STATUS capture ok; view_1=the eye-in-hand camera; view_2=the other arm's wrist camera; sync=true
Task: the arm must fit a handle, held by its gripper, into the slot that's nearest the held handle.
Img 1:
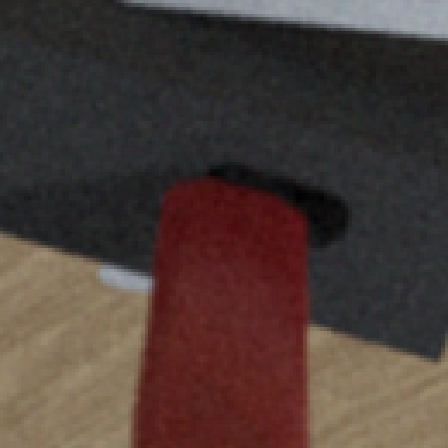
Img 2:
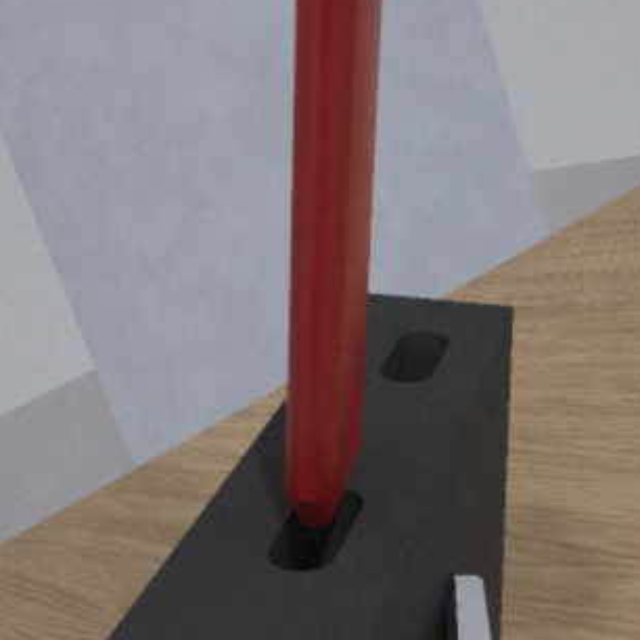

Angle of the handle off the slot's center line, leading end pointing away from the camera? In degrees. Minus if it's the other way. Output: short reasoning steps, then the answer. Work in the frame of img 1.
Leading end at (235, 200)
30 mm back along its center line: (226, 347)
If it were straight, that would be at (218, 366)
The difference has a component of 18.9 px toward the camera
At about 11.57 px/mm, that's 18.9 / 11.57 = 1.6 mm
Its tail end leans asin(1.6 / 30) = 3° that way, so its leading end points away from the camera
So: 3
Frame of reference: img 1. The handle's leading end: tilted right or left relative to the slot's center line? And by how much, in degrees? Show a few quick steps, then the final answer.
Leading end at (235, 200)
30 mm back along its center line: (226, 347)
If it were straight, that would be at (218, 366)
The difference has a component of 6.4 px right
At about 13.23 px/mm, that's 6.4 / 13.23 = 0.5 mm
Its tail end leans asin(0.5 / 30) = 1° that way, so its leading end points left
So: 1 degree left
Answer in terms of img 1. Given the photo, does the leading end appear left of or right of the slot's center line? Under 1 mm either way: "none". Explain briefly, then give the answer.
Leading end at (235, 200), slot at (273, 205)
Gap along the axis ≈ 0.2 mm
Pushed straight in, it lands at (235, 199)
Its miss has a component of 37.9 px left
Scale that way ≈ 11.32 px/mm
Offset = 37.9 / 11.32 = 3.3 mm
So: Left
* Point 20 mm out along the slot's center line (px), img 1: (266, 310)
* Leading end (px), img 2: (322, 504)
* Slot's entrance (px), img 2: (317, 526)
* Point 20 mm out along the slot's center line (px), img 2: (310, 308)
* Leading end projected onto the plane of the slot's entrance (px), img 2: (322, 506)
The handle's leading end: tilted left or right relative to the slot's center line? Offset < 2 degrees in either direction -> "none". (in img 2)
Left
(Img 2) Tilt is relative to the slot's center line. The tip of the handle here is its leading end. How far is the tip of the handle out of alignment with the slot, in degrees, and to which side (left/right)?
3 degrees, left
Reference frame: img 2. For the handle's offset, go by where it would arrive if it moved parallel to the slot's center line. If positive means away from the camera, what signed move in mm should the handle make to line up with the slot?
-3.3 mm
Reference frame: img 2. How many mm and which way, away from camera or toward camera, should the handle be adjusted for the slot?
3.3 mm toward the camera.
